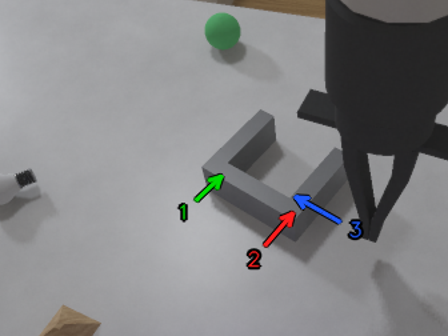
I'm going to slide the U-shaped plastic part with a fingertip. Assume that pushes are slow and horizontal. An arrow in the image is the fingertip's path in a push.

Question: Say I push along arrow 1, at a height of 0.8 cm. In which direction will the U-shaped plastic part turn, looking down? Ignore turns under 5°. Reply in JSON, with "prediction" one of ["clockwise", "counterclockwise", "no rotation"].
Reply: {"prediction": "clockwise"}
